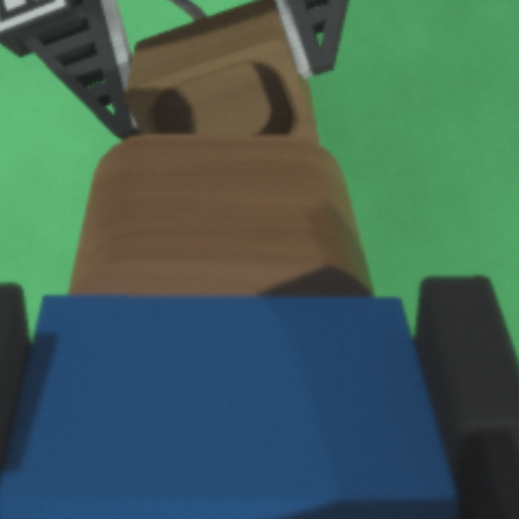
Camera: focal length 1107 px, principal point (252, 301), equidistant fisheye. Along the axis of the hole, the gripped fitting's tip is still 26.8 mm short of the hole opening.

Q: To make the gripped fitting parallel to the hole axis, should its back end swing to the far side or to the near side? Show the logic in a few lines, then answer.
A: If it were straight, the gripped fitting would be seen about 28° from end-on
It's seen about 25° from end-on
Its back end leans 28 - 25 = 3° to the near side, so its tip points to the far side
Answer: Far side
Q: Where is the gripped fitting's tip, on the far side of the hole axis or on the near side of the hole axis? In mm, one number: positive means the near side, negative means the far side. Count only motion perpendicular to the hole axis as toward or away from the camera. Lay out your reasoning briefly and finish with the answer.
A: Tip at (218, 179), hole at (223, 119)
Gap along the axis ≈ 26.8 mm
Pushed straight in, it lands at (218, 107)
Its miss has a component of 11.8 px to the near side
Scale that way ≈ 5.14 px/mm
Offset = 11.8 / 5.14 = 2.3 mm
Answer: 2.3
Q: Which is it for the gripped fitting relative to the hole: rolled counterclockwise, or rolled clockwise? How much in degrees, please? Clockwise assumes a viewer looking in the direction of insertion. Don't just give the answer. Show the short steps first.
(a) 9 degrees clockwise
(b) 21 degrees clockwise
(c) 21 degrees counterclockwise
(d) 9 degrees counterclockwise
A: Across its tip, its midline runs from (149, 179) to (286, 180)
Matched to the hole, that would run from (154, 201) to (282, 157)
So it's rolled about 21° clockwise
Answer: b
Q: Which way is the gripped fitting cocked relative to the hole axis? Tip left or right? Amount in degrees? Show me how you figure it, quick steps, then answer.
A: Tip at (218, 179)
50 mm back along its center line: (222, 362)
If it were straight, that would be at (215, 383)
The difference has a component of 6.2 px right
At about 8.63 px/mm, that's 6.2 / 8.63 = 0.7 mm
Its back end leans asin(0.7 / 50) = 1° that way, so its tip points left
Answer: Left, 1 degree
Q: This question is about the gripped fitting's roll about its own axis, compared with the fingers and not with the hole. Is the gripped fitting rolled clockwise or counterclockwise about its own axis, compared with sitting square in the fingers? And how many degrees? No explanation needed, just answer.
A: Clockwise, 2 degrees
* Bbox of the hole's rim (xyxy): [152, 65, 293, 171]
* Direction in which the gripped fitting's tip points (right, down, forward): [-0.04, -0.52, 0.86]
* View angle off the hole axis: 25 degrees
